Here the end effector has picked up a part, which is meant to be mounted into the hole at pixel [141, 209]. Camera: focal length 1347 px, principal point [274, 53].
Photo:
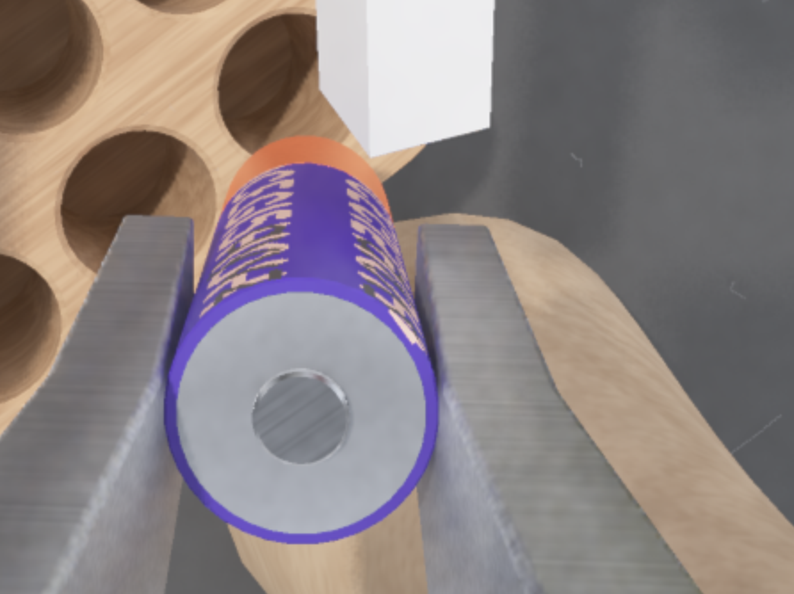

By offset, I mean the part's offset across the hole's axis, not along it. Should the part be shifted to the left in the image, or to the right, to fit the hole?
It should be shifted to the left.
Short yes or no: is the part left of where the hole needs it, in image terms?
No
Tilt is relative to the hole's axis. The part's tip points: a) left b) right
b
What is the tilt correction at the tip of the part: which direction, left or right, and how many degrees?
Left, 17°
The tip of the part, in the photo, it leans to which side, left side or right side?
right
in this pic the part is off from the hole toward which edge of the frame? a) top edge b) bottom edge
a
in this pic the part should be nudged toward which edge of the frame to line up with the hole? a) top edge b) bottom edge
b
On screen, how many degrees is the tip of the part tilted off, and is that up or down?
2°, down
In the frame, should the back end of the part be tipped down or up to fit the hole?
down
